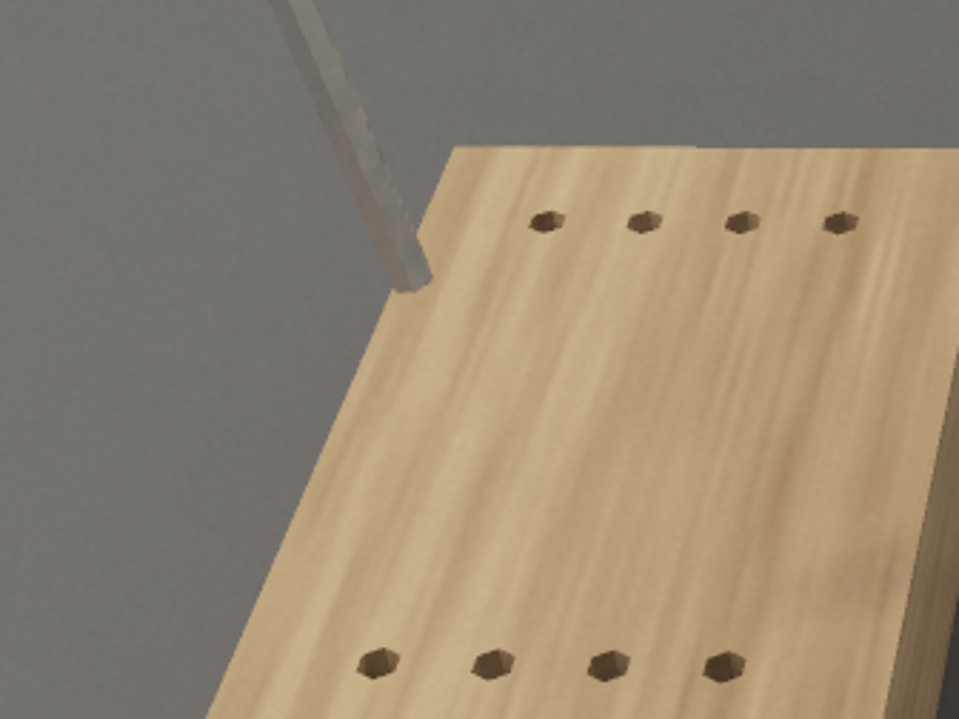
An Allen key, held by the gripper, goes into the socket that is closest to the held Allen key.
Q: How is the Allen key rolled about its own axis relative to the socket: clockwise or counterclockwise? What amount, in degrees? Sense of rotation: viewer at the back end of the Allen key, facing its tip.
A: counterclockwise, 20°
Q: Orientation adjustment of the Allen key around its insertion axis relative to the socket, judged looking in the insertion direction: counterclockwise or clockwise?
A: clockwise
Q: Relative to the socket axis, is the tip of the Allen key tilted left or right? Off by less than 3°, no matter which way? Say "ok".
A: right
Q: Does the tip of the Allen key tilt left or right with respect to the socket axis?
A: right
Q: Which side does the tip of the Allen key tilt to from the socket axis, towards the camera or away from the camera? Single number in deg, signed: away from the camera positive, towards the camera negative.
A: -4
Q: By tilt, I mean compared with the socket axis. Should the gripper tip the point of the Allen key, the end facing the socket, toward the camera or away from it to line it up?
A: Away from it
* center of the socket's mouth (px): (493, 664)
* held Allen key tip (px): (414, 282)
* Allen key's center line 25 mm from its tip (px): (304, 28)
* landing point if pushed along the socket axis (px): (494, 663)
